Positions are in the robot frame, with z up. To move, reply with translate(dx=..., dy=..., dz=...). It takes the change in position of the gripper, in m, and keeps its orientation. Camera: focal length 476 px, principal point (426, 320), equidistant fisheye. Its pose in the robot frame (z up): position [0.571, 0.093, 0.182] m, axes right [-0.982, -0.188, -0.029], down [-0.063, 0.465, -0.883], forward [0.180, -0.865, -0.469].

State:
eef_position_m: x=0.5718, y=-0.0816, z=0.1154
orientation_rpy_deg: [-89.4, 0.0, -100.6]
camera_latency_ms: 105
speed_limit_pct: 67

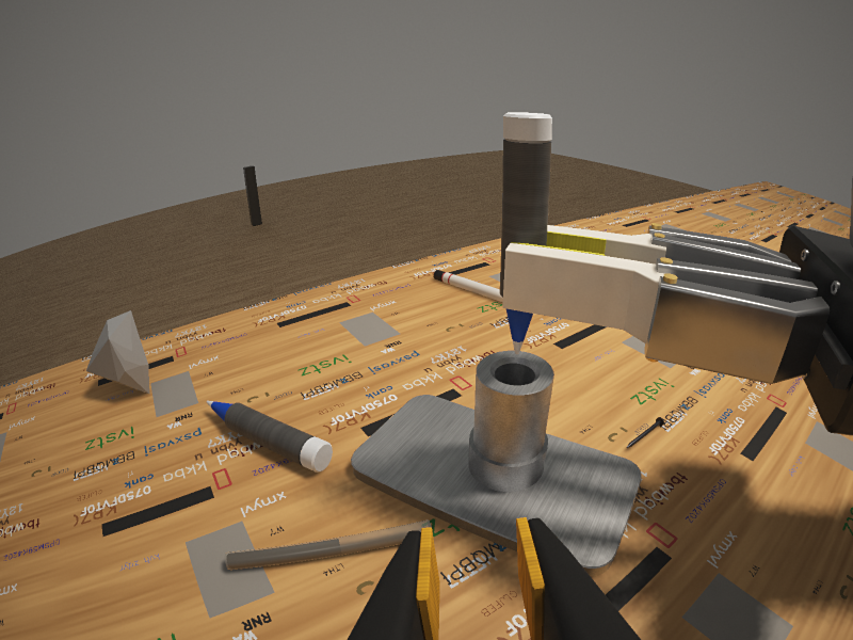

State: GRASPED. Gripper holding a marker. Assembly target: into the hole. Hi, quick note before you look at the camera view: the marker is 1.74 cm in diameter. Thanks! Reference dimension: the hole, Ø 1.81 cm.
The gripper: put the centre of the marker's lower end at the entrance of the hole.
translate(dx=0.0001, dy=0.0000, dz=-0.0090)

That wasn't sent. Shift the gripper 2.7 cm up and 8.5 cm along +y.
translate(dx=0.0000, dy=0.0850, dz=0.0270)

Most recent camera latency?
105 ms
